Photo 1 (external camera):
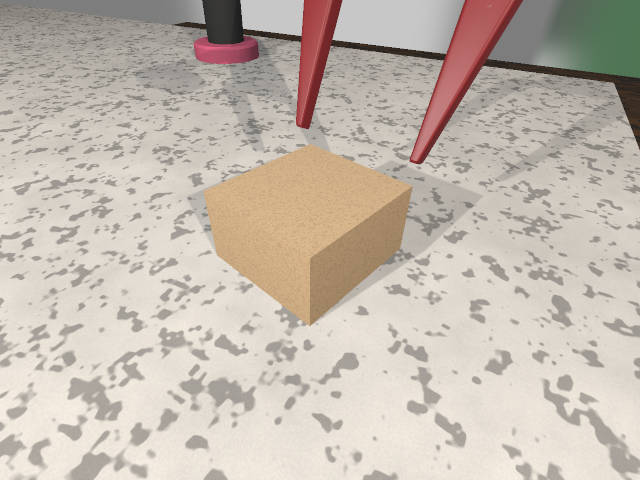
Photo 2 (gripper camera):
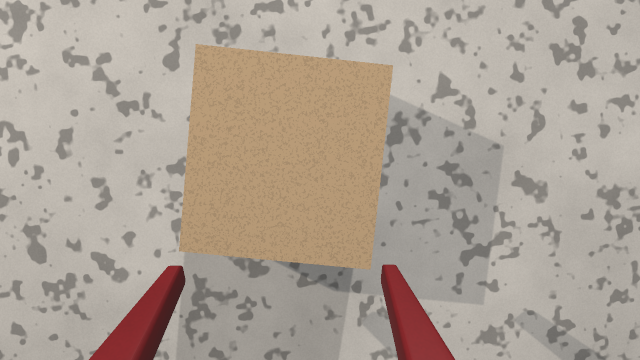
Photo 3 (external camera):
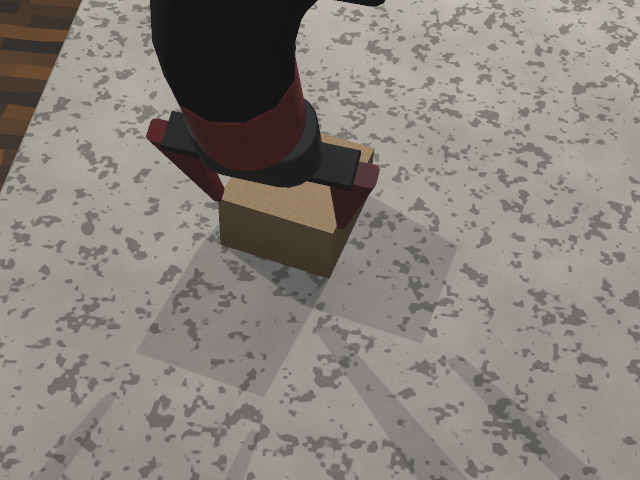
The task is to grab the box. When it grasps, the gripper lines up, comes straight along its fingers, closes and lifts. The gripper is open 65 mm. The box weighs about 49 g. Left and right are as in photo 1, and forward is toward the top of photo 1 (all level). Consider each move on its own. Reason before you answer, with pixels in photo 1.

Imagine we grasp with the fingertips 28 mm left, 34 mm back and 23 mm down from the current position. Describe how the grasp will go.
Open fingertips: (251, 194) and (355, 242)
Their height above the table: 26 mm
Way in: a finger hits the box at (375, 210).
Answer: A finger hits the box on the way in.

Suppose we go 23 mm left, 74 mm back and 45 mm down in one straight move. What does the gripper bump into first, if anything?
Path of the gripper's tip: (354, 144) to (305, 310)
Height above the table: 49 mm to 4 mm
After 16 mm, a finger hits the box at (296, 151).
Answer: The box

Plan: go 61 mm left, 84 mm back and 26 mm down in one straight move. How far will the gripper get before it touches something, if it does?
Path of the gripper's tip: (354, 144) to (206, 297)
Height above the table: 49 mm to 23 mm
After 33 mm, a finger hits the box at (384, 206).
Answer: About 33 mm
